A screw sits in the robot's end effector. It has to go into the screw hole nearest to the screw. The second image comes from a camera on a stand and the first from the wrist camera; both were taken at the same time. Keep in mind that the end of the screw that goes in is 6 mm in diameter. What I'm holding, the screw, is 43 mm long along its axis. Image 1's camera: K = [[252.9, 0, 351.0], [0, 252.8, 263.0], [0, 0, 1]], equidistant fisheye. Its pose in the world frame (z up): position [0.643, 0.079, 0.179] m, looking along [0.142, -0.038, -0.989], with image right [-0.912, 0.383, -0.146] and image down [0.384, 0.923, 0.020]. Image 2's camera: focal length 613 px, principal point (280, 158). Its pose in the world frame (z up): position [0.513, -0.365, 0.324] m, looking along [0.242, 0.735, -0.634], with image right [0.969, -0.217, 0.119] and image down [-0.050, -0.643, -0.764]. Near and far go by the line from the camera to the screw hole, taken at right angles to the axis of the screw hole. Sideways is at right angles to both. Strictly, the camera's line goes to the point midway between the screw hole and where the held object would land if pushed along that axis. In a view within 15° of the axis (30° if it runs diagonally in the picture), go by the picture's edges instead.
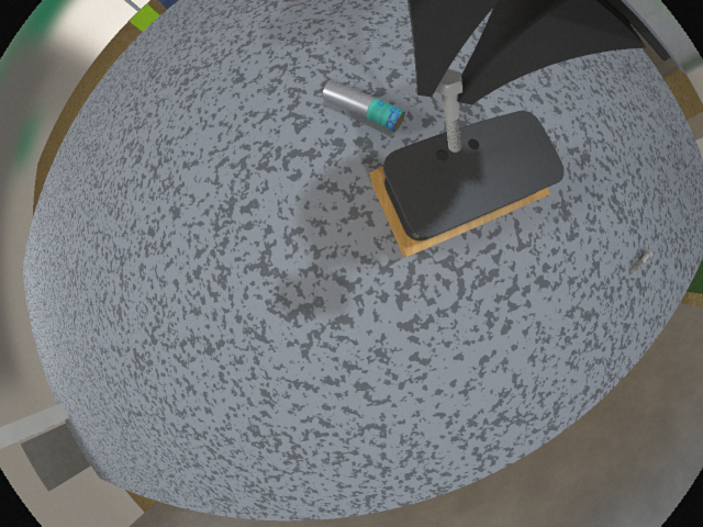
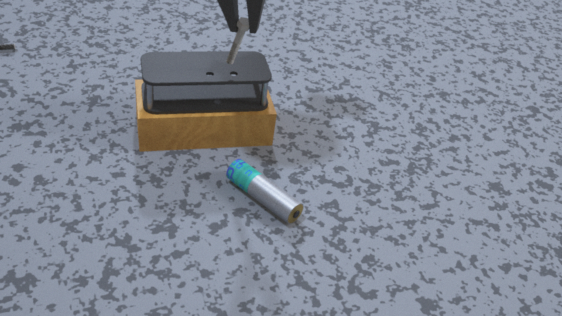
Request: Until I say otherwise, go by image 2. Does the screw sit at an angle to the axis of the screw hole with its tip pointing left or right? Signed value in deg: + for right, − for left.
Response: -12
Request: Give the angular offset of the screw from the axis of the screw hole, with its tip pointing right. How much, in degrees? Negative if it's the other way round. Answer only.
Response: -12
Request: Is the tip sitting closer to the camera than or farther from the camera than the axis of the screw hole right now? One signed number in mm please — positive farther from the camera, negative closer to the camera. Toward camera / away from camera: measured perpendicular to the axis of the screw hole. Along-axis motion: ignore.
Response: 0.7
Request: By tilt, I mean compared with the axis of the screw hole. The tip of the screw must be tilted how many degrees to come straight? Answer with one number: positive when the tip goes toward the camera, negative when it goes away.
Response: +13°
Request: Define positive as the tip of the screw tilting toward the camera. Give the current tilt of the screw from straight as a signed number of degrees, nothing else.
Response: -13
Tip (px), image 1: (454, 147)
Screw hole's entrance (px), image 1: (442, 155)
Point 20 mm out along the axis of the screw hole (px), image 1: (451, 137)
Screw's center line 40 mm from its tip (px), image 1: (448, 82)
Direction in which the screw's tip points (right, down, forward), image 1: [0.39, 0.15, 0.91]
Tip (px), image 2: (229, 61)
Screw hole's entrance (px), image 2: (233, 73)
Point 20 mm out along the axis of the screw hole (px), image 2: (235, 51)
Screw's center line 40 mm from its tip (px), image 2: (244, 24)
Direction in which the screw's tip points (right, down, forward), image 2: [-0.33, 0.57, 0.75]
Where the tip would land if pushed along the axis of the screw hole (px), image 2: (228, 72)
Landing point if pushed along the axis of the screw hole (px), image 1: (450, 155)
